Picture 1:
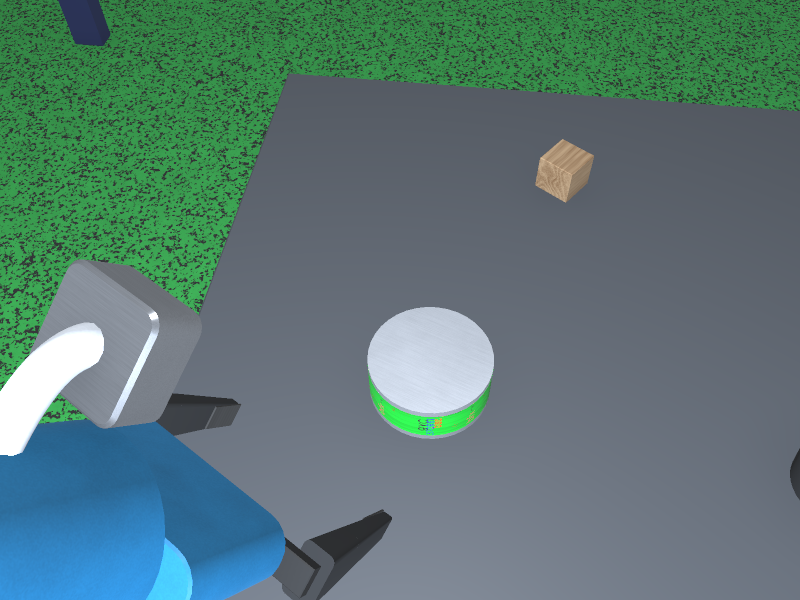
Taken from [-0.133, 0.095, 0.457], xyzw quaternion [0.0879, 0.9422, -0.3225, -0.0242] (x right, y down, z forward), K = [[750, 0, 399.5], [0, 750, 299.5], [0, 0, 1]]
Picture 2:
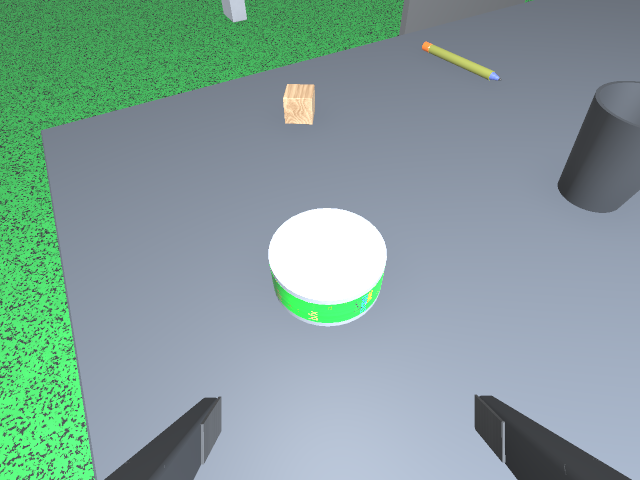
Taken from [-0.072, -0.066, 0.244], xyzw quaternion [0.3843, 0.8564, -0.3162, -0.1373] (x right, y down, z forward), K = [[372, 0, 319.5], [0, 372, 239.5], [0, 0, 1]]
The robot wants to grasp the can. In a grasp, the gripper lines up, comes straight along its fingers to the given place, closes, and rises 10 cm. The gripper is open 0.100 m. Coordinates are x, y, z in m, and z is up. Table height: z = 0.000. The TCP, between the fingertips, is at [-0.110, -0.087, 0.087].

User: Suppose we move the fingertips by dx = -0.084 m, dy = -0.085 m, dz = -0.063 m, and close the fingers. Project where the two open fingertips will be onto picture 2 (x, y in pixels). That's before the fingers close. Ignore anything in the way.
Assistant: [257, 265] and [394, 264]

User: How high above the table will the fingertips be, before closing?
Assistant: 0.024 m

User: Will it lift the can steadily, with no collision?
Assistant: Yes

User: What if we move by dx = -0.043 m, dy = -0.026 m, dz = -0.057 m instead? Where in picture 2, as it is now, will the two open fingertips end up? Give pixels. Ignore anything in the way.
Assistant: [270, 352] and [438, 351]

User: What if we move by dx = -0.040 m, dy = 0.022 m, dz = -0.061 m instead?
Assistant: [328, 416] and [511, 415]

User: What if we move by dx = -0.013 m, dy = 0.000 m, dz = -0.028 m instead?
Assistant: [255, 409] and [468, 408]

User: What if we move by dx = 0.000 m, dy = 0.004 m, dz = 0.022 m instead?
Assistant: [215, 403] and [505, 401]

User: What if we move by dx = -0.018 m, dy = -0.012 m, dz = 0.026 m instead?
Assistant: [225, 333] and [488, 331]

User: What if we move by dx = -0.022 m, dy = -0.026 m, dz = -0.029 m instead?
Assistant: [235, 360] and [430, 359]

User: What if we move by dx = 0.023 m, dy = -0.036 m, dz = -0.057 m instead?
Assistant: [165, 431] and [356, 430]
